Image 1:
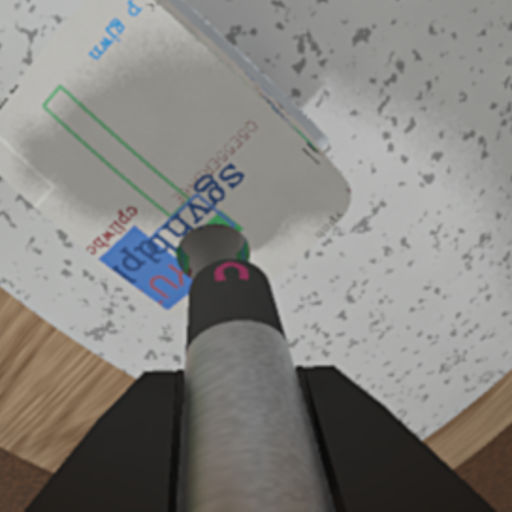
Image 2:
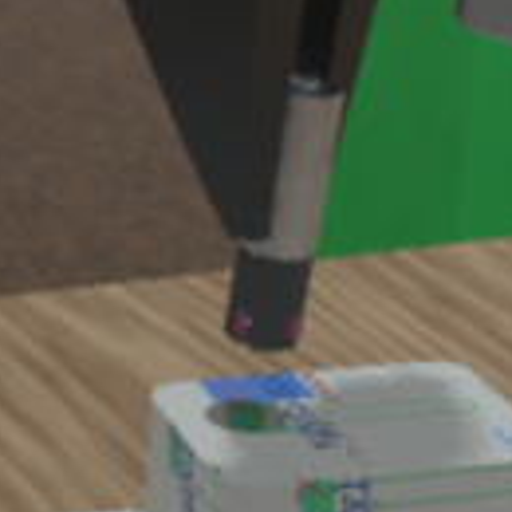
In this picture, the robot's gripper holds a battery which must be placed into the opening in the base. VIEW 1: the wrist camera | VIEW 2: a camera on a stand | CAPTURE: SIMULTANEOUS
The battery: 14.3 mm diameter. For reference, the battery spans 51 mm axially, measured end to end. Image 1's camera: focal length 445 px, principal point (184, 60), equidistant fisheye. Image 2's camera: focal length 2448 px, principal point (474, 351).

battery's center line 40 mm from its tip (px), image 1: (251, 480)
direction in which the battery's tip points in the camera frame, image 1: [0.03, -0.03, 1.00]
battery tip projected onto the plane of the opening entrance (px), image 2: (254, 423)
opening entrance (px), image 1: (213, 255)
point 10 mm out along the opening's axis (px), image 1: (215, 282)
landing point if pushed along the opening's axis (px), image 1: (224, 242)
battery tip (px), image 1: (229, 292)
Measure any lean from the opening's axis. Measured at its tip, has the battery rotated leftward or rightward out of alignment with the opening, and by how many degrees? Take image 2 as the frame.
Leftward, 5°
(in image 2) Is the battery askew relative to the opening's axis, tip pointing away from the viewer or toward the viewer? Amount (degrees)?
away, 2 degrees
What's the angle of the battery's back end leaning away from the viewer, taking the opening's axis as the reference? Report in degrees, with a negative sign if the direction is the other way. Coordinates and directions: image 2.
-2
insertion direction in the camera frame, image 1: [0.03, -0.13, 0.99]
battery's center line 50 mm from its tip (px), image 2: (305, 84)
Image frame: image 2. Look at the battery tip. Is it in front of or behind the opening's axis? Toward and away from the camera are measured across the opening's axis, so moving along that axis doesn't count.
in front
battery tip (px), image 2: (260, 336)
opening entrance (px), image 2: (244, 415)
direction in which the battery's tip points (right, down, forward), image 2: [-0.19, 0.90, 0.39]
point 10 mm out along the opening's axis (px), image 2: (248, 367)
